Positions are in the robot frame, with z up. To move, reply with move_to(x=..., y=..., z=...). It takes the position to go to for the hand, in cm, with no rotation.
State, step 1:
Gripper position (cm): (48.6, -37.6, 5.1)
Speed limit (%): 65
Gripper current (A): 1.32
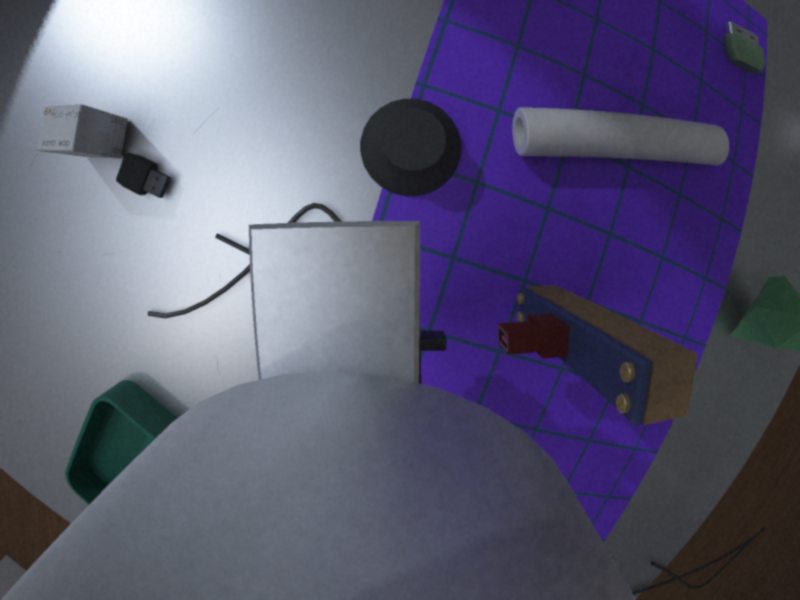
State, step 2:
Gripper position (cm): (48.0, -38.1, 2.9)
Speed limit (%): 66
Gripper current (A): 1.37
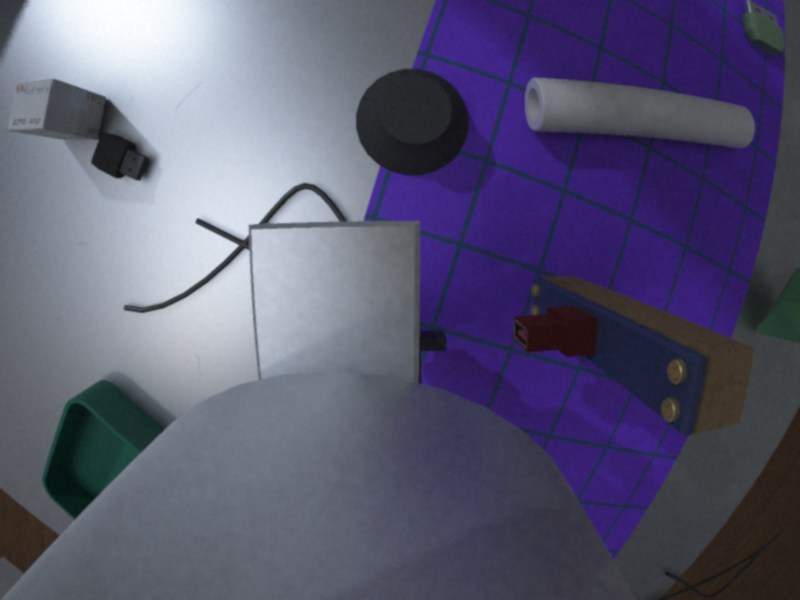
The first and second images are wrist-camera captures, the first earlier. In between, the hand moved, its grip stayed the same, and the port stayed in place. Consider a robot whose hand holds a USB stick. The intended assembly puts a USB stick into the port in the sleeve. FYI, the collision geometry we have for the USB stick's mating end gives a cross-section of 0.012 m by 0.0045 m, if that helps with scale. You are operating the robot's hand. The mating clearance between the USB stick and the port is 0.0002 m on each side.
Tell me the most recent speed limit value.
66%
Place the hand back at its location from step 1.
move_to(x=48.6, y=-37.6, z=5.1)
